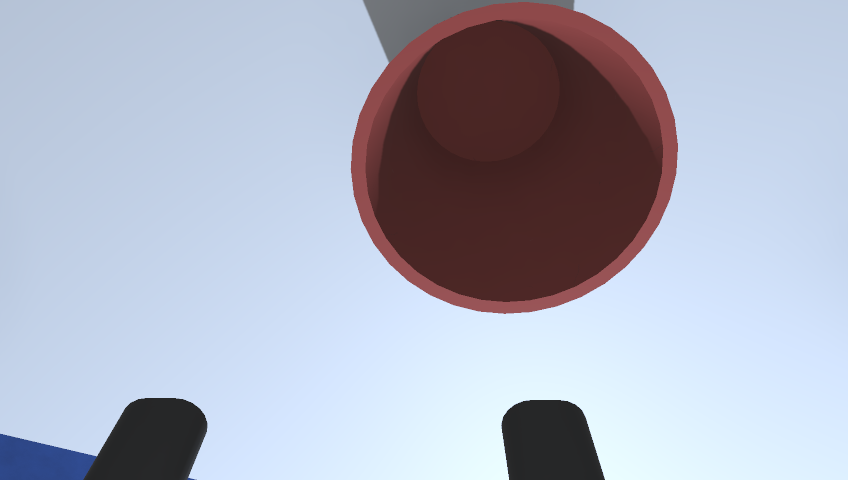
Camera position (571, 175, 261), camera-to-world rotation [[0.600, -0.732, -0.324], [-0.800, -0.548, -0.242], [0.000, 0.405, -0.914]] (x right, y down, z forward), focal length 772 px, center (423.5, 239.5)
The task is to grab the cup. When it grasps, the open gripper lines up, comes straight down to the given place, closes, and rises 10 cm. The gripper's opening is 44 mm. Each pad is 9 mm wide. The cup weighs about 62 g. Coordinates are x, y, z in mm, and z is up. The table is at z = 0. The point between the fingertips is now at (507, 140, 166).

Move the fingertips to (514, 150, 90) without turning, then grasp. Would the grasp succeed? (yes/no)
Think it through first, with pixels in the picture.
Open fingertips: (268, 181) and (456, 182)
Their height above the table: 90 mm
Way in: clear.
Between the pads: nothing. They close 5 mm short of it.
Answer: no
